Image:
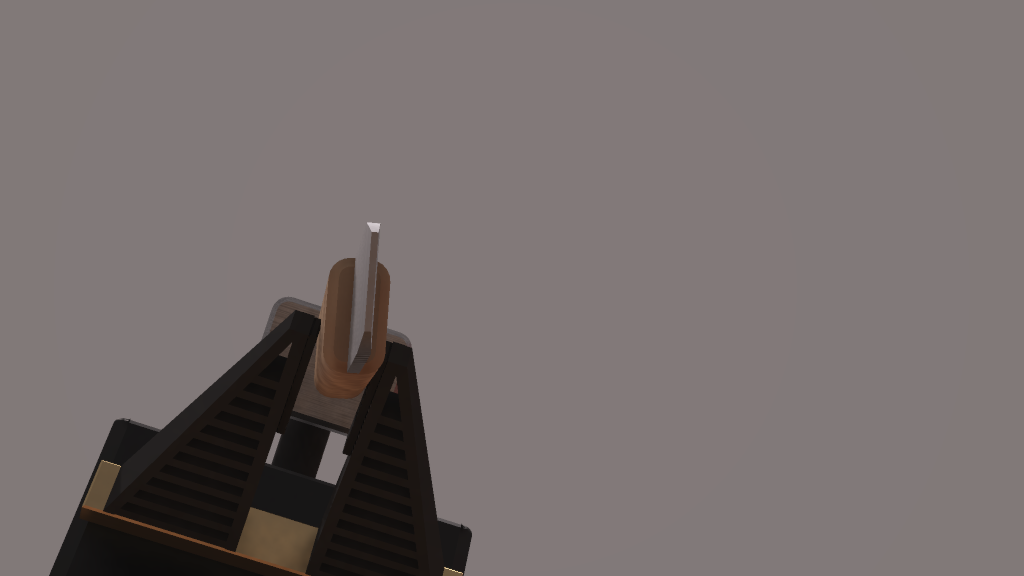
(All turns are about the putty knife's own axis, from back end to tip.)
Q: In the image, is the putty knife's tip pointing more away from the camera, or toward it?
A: Toward

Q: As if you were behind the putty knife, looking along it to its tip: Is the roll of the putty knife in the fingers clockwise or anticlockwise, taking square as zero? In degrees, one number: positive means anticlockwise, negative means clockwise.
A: -14

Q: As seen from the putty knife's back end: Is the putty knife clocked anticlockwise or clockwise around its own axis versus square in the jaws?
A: Clockwise

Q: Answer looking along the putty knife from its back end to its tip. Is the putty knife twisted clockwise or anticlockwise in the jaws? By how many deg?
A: 14° clockwise

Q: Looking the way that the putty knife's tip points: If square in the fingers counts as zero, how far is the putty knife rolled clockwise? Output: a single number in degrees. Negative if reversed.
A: +14
